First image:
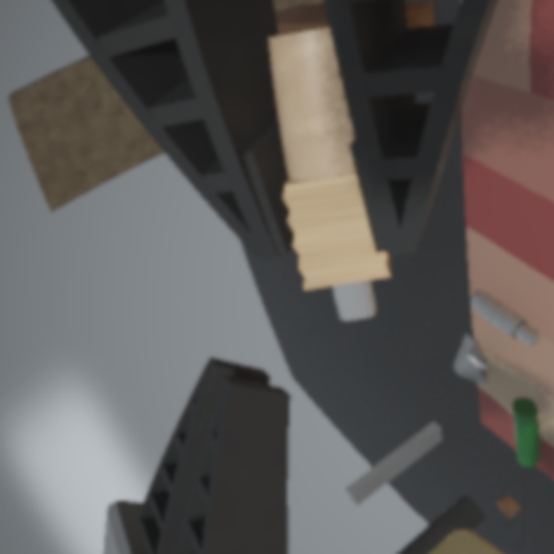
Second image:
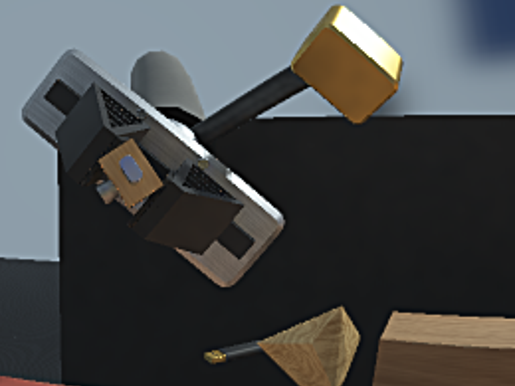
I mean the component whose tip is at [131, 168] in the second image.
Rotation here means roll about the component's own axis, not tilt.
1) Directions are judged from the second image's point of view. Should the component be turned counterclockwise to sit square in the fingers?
Yes

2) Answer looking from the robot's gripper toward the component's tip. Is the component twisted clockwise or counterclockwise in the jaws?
Counterclockwise

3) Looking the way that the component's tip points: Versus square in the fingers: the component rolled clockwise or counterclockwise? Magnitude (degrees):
Counterclockwise, 16.6°

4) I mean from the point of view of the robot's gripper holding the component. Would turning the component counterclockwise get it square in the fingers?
No
